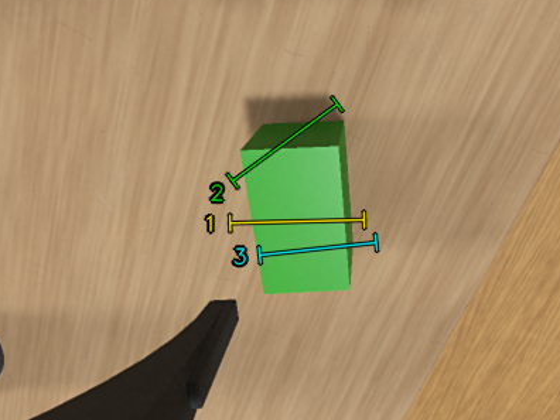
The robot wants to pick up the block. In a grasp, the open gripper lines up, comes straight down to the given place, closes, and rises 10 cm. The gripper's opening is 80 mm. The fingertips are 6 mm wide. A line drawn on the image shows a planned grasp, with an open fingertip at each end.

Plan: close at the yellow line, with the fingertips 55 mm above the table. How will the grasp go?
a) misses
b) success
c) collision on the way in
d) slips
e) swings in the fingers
b
